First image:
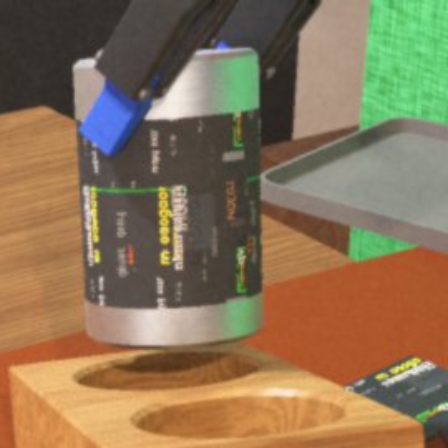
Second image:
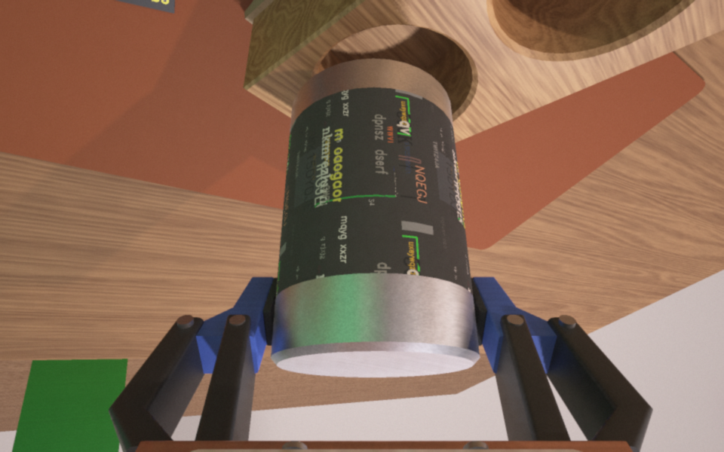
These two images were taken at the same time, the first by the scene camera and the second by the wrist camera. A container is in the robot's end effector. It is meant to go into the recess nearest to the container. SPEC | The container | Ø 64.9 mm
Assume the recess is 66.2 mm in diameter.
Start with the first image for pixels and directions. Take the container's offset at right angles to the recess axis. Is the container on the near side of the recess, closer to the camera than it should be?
No

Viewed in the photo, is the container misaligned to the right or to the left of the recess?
Right

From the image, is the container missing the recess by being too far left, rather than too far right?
No

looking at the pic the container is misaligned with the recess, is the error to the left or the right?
to the right
